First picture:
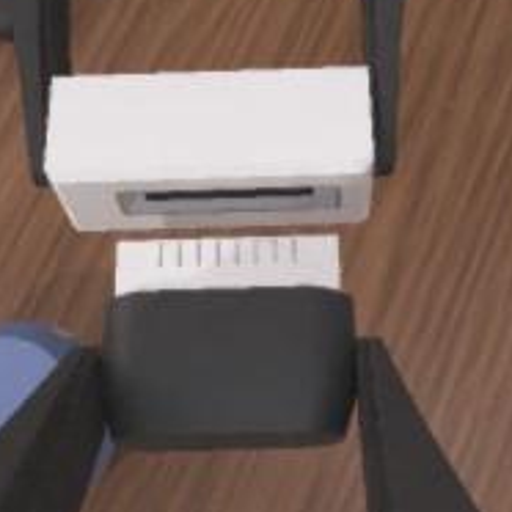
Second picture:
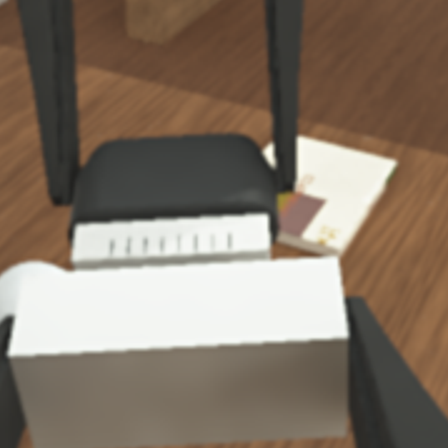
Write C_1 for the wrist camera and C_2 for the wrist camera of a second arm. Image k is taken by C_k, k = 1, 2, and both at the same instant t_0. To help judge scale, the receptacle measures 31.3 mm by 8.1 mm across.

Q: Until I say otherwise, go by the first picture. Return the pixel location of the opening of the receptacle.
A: [229, 200]
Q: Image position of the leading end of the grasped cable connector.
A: [229, 246]
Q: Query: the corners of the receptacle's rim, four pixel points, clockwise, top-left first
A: [118, 193], [337, 186], [337, 207], [126, 214]
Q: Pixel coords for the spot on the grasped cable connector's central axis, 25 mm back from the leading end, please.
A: [228, 427]
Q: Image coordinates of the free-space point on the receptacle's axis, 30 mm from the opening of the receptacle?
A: [229, 412]
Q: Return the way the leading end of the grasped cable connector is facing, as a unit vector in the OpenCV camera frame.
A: [-0.02, -0.87, 0.50]
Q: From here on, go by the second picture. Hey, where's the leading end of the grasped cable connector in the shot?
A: [172, 271]
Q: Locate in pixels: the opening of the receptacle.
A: [171, 305]
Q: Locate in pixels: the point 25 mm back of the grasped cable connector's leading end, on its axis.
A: [176, 166]
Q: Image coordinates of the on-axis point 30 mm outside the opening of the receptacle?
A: [175, 174]
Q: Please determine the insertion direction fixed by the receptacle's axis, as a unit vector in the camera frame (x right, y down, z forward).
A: [0.03, 0.58, -0.82]
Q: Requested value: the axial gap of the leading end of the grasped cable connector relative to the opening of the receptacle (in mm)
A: 7.0 mm
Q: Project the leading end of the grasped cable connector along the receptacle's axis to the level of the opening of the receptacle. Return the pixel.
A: [171, 305]
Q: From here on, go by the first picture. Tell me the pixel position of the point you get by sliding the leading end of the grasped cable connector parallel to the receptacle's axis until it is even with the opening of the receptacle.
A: [229, 200]
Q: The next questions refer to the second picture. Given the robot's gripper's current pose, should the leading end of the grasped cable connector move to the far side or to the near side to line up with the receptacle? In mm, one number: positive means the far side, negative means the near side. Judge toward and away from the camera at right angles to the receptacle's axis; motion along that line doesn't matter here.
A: 0.0
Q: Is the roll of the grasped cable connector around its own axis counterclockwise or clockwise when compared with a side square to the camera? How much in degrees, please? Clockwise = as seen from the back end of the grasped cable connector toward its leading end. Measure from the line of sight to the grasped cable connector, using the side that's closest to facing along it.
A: Clockwise, 6 degrees
